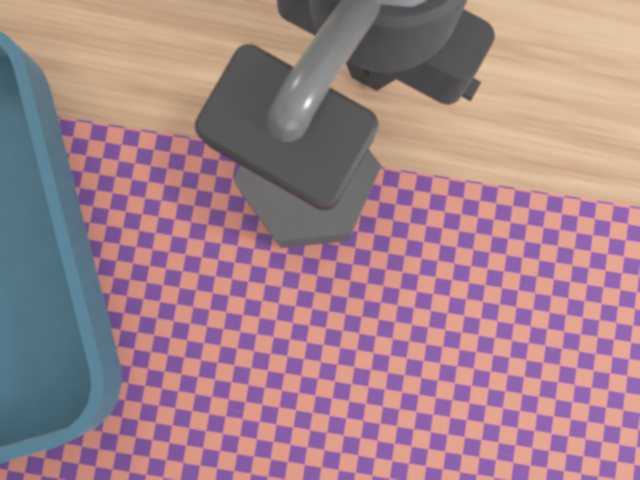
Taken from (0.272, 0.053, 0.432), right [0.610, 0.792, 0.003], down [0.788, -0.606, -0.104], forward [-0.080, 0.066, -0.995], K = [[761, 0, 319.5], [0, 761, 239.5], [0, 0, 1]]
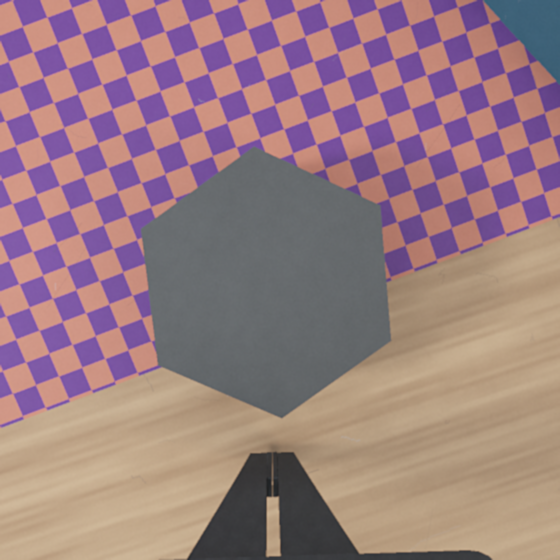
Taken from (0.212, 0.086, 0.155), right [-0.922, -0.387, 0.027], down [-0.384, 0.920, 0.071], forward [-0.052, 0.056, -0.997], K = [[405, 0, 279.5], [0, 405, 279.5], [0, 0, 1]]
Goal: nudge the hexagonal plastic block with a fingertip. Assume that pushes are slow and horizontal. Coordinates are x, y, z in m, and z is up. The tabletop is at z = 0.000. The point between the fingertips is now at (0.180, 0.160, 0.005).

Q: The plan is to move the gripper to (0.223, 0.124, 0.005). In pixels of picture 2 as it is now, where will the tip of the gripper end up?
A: (205, 332)

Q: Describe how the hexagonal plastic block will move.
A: It slides, and turns clockwise by about 15° (seen from above).

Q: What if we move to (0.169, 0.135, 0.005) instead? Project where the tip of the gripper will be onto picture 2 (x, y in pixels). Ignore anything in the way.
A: (323, 411)
